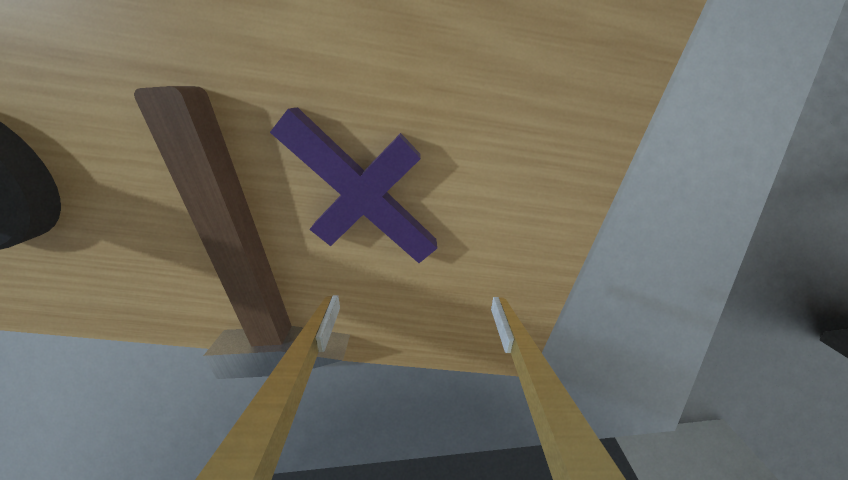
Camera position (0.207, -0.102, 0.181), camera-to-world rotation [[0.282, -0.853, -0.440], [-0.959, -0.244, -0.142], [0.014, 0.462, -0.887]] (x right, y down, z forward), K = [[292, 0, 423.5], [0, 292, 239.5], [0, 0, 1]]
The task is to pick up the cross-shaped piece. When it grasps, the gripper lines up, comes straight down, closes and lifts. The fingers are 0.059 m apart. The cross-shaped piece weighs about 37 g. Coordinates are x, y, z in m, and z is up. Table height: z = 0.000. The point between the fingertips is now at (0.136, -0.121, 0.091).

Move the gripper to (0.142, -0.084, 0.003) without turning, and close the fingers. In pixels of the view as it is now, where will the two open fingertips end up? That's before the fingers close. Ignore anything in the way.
(316, 190) and (411, 191)

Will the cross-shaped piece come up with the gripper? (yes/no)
yes

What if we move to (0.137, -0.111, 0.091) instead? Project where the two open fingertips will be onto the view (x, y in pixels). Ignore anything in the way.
(314, 292) and (470, 294)

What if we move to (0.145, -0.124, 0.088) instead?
(353, 280) and (506, 281)

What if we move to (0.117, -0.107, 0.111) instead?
(278, 370) and (447, 371)

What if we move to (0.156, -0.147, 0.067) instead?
(419, 243) and (551, 245)

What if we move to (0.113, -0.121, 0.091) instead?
(331, 342) and (471, 343)

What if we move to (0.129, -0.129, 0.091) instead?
(357, 319) and (504, 320)

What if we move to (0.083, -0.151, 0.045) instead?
(393, 327) and (488, 328)

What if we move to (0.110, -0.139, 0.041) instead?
(385, 285) and (485, 286)
